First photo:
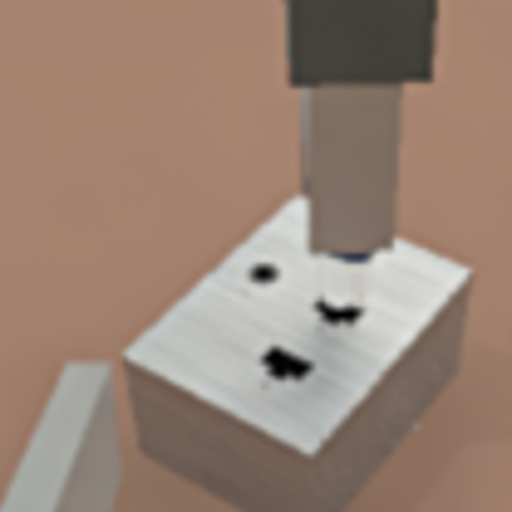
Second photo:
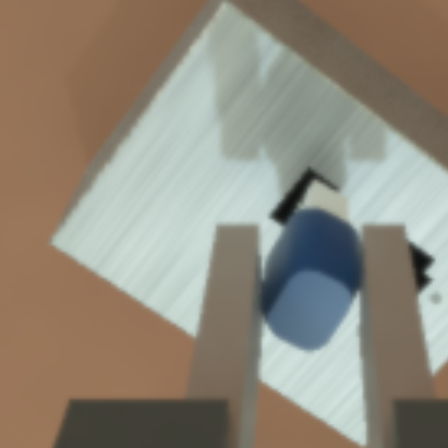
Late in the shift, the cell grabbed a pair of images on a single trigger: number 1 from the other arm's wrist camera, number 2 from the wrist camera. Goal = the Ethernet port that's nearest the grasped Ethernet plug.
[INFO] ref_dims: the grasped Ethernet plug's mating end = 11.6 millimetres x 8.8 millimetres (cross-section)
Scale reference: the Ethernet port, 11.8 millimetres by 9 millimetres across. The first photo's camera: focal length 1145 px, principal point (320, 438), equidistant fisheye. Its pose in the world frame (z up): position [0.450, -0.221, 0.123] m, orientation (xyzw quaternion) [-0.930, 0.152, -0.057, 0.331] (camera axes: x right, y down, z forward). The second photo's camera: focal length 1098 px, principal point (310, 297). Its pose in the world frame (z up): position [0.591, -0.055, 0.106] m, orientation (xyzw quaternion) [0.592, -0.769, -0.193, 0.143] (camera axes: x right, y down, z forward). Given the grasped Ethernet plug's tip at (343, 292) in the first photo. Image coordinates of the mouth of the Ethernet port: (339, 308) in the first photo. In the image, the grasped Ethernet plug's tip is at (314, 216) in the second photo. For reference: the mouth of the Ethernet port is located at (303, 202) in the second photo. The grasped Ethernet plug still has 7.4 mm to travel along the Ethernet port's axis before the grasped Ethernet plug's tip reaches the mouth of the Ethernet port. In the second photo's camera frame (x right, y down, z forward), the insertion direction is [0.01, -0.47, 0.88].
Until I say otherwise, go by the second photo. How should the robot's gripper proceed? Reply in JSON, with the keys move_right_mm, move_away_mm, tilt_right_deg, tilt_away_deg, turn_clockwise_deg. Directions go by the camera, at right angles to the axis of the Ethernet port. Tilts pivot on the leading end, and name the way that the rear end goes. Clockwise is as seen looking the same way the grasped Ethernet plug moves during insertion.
{"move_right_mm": -1.9, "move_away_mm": 0.7, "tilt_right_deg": 1, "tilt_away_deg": 1, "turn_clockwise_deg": 8}
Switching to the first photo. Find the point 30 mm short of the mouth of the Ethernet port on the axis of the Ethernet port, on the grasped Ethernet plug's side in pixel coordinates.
(341, 214)
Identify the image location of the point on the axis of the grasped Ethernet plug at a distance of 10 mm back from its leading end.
(344, 260)
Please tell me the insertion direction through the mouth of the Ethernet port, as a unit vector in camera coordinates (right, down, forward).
[-0.01, 0.63, 0.77]
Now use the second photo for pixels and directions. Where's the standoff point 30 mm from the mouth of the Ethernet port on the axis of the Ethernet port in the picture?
(301, 280)
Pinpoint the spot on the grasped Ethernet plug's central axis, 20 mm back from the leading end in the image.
(311, 266)
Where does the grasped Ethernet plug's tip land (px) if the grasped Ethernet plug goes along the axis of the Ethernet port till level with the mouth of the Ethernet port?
(314, 199)
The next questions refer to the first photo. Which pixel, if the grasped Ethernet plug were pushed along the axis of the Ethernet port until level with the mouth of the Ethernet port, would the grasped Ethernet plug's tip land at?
(342, 314)
